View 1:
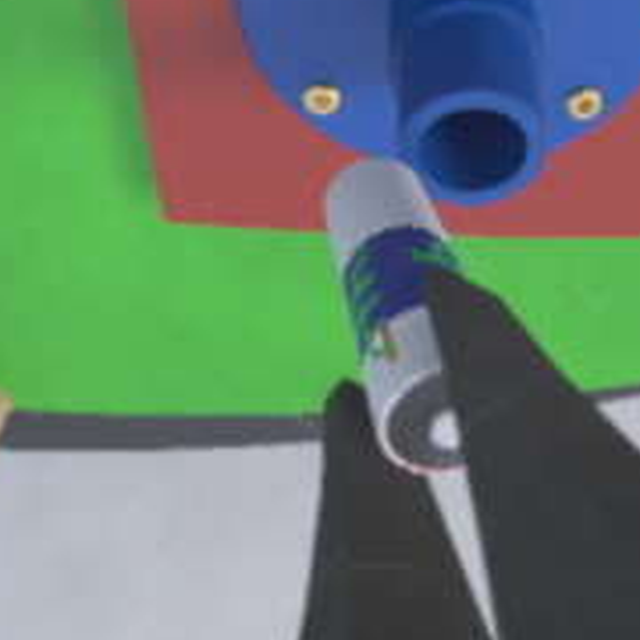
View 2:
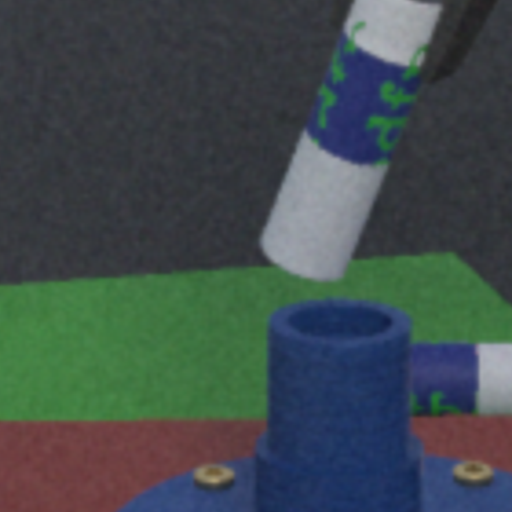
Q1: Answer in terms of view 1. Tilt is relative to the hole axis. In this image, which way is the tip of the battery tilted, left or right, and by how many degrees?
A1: Left, 12 degrees
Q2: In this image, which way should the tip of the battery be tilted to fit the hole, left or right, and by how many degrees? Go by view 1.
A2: Right, 12 degrees
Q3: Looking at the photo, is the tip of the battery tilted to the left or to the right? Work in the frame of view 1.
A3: To the left.
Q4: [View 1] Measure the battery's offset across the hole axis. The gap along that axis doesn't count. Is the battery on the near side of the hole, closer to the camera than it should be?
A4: No
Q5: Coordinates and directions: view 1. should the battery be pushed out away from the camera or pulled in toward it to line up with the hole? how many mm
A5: pulled in toward the camera, 4.1 mm
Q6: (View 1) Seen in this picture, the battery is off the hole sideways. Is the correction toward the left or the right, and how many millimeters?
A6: Toward the right, 14.4 mm
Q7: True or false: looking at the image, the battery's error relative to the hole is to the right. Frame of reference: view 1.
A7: False
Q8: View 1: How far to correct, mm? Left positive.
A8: -14.4 mm
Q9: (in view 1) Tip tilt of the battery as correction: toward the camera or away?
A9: As correction, the tip should be tilted 18° toward the camera.
